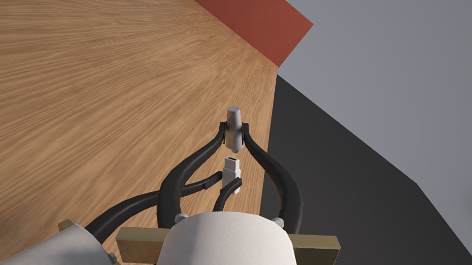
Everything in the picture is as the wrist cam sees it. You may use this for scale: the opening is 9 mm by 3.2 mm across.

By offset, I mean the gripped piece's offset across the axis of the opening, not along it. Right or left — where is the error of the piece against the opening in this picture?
Right
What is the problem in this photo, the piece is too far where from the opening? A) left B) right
B
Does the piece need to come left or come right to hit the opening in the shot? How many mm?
Left, 2 mm
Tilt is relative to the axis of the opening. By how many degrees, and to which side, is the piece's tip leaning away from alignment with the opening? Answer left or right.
4 degrees, right
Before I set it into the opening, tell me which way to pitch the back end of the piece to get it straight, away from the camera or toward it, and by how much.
Away from the camera by 15°
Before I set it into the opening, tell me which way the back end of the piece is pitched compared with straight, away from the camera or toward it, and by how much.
Toward the camera by 15°
